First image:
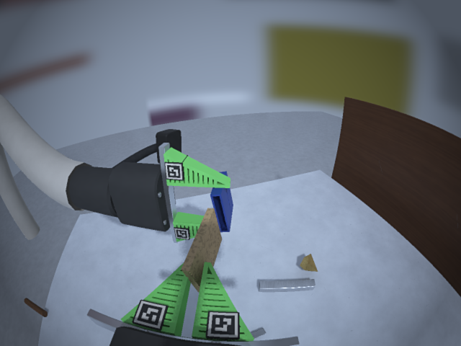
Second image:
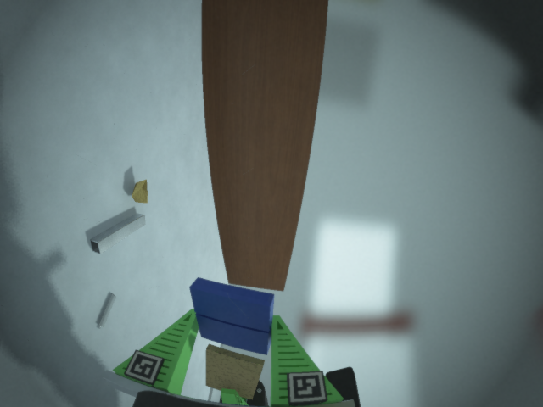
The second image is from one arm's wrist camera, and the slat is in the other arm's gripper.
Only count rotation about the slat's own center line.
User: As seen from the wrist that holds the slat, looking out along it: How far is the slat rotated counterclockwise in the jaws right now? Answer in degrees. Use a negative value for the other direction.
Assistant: 10
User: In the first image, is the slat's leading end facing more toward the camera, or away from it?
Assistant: away
